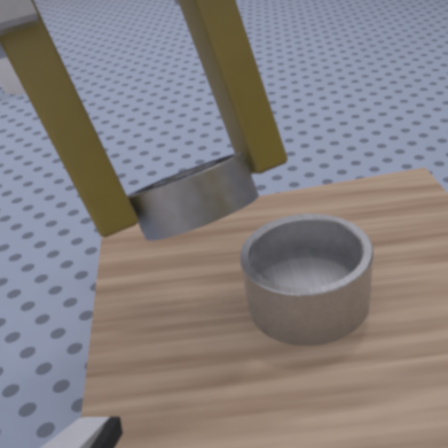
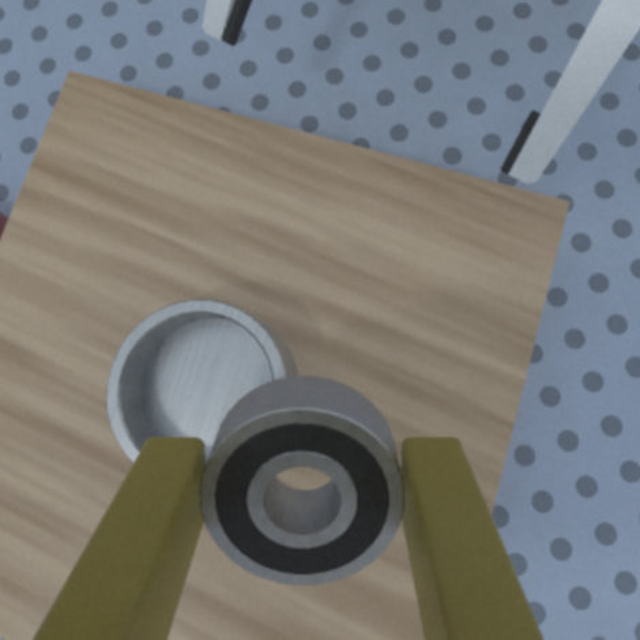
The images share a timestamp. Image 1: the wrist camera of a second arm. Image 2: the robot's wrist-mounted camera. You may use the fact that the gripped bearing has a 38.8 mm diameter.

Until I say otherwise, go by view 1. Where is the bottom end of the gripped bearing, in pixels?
(202, 215)
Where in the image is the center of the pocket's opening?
(305, 249)
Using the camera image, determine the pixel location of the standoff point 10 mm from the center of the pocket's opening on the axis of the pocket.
(304, 225)
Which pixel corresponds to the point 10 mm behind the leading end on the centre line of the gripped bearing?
(189, 185)
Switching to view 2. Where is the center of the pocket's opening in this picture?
(195, 391)
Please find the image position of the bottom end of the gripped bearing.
(304, 459)
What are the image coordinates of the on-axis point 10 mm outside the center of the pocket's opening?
(182, 392)
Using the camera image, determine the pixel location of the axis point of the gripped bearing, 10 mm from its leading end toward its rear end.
(302, 489)
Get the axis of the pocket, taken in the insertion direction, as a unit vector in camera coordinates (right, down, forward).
[0.07, 0.18, 0.98]
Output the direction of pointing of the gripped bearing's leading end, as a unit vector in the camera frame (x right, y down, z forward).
[0.00, -0.25, 0.97]
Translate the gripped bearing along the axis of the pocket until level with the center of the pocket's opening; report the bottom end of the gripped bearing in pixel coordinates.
(312, 449)
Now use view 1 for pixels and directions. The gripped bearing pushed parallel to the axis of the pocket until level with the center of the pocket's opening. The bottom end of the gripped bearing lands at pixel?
(212, 259)
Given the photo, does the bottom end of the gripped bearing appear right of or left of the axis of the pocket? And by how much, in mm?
32.6 mm left
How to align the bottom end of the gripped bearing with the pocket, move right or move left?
Right
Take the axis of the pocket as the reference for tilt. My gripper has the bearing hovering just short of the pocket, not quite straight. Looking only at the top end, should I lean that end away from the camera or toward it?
Toward the camera.
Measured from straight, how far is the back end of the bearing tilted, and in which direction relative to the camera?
22°, away from the camera
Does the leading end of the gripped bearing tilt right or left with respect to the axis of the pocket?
Right
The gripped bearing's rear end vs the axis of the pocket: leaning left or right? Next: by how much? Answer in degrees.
12 degrees left
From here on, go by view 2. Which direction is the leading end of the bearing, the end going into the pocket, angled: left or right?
left
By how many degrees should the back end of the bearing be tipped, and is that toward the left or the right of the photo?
4°, toward the left.
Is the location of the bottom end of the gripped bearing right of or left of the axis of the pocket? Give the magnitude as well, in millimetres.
29.7 mm right
